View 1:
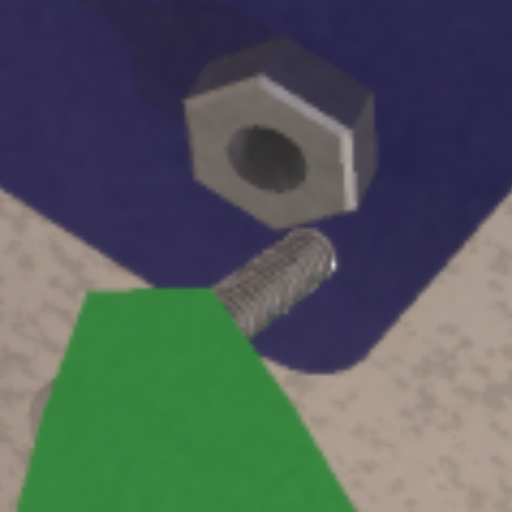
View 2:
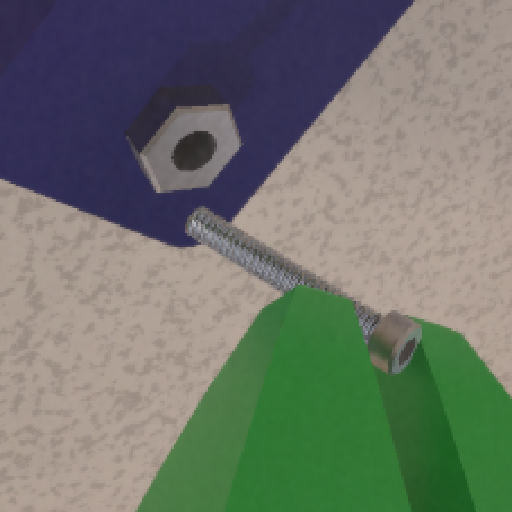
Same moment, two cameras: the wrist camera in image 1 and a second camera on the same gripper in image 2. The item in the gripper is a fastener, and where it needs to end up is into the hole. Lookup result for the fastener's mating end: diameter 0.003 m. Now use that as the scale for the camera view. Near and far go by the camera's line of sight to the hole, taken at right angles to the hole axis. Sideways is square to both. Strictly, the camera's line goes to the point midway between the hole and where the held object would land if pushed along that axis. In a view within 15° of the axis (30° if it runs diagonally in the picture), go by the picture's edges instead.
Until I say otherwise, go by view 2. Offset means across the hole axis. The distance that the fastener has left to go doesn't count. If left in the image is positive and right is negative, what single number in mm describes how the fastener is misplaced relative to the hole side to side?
+3.6 mm

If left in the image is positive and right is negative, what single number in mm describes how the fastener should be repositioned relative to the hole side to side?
-3.6 mm

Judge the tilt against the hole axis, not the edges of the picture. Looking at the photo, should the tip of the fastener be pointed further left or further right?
It should be pointed further right.

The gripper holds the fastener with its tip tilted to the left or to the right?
The tip is tilted to the left.

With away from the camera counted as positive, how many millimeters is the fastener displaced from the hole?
2.4 mm

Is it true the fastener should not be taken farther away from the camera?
Yes

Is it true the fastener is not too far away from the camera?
No

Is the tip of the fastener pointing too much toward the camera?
Yes
